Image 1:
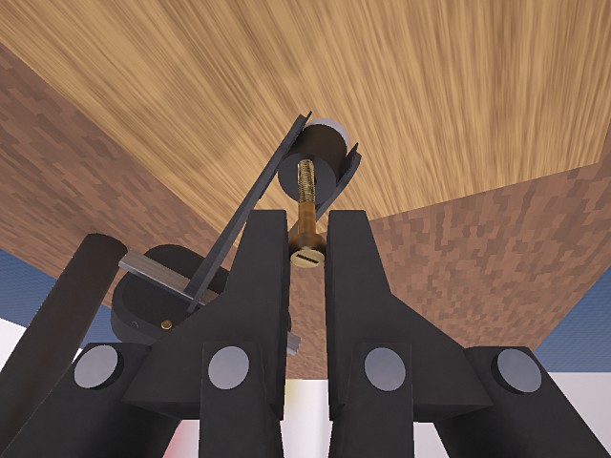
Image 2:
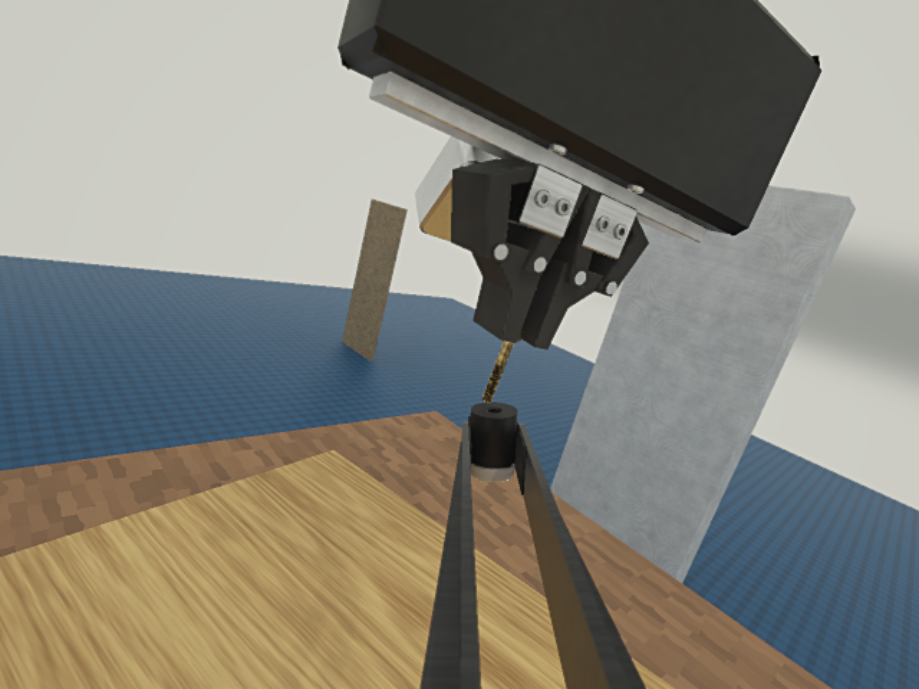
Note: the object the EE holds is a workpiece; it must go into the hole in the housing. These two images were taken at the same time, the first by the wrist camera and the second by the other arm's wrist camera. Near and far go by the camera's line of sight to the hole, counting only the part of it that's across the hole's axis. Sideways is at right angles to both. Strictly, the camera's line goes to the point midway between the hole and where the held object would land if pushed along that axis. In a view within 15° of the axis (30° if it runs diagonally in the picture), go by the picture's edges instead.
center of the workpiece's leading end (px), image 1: [305, 164]
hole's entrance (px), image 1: [306, 180]
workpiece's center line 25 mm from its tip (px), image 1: [307, 244]
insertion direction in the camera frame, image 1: [0.25, -0.66, 0.71]
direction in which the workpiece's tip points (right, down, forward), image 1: [-0.01, -0.79, 0.61]
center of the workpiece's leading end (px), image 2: [486, 400]
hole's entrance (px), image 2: [494, 409]
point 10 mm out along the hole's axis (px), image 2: [495, 382]
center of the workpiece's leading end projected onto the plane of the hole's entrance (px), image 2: [486, 404]
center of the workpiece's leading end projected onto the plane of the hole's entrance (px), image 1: [307, 161]
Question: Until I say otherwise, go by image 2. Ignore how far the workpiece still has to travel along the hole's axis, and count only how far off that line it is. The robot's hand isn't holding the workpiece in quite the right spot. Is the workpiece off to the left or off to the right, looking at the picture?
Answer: It's off to the left.
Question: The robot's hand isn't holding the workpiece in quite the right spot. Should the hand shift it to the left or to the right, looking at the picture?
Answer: It should shift it to the right.
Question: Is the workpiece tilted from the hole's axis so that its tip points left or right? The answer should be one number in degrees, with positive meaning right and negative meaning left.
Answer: -17.9
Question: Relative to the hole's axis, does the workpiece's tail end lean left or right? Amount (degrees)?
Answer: right, 17.9°
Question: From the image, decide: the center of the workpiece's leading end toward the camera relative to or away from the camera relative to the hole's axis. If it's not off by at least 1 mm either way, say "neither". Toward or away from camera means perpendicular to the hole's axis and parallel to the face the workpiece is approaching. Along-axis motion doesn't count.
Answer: away
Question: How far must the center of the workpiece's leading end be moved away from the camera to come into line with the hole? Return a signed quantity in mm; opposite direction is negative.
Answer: -5
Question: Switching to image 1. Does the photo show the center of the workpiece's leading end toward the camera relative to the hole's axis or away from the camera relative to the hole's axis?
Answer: toward
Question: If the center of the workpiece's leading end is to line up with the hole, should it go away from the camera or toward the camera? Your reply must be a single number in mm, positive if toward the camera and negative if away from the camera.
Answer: -5
